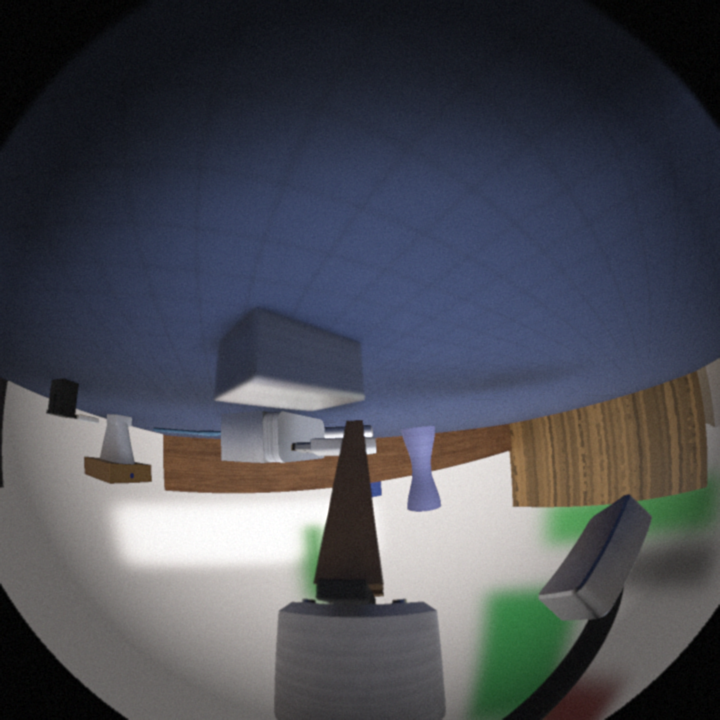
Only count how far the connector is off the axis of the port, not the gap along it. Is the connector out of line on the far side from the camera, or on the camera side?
On the camera side, 24.2 mm.
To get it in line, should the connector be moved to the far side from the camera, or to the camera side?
To the far side from the camera, 24.2 mm.
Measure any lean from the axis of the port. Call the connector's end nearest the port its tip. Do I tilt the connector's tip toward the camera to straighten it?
No.
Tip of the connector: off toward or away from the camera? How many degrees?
Toward, 12.8°
